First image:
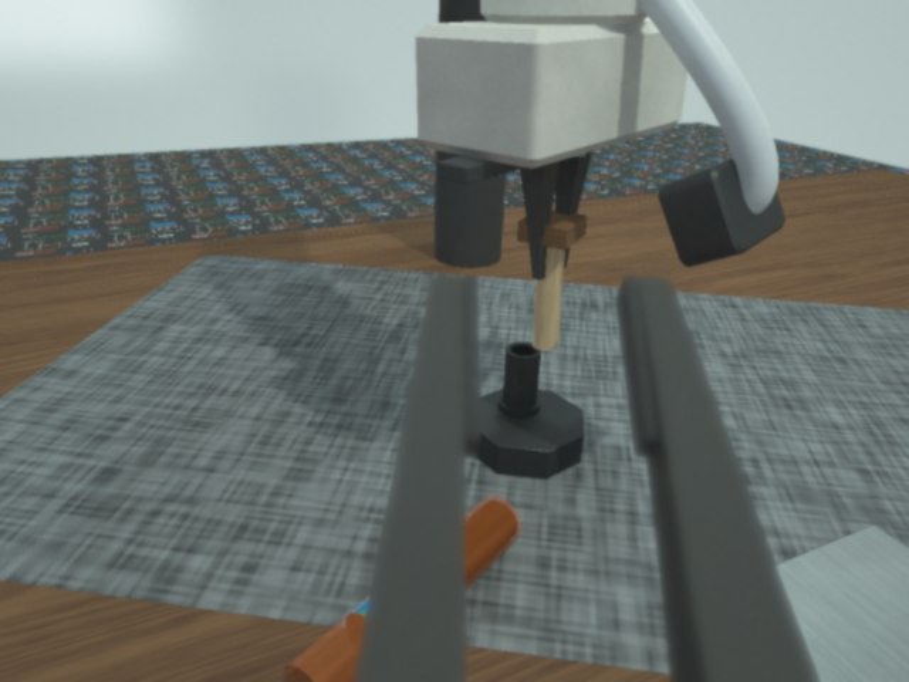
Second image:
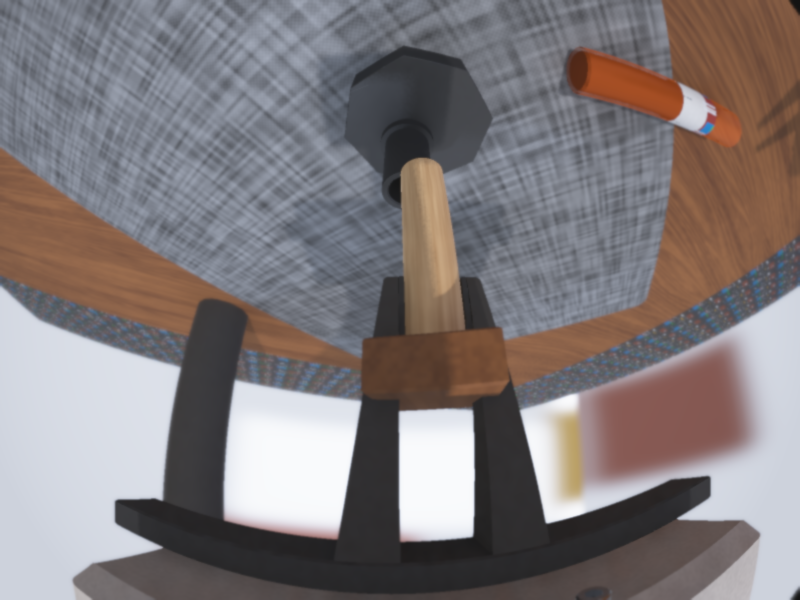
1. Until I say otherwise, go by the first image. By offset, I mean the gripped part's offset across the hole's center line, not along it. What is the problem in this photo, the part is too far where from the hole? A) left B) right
B
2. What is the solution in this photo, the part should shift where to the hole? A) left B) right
A
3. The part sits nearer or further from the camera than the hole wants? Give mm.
Nearer, 11 mm.
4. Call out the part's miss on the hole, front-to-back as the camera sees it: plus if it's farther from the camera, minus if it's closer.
-11 mm
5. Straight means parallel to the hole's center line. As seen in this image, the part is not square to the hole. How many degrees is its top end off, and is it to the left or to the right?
1.8 degrees, to the left
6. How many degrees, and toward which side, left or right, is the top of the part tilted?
1.8 degrees, left
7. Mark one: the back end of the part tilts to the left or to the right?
left
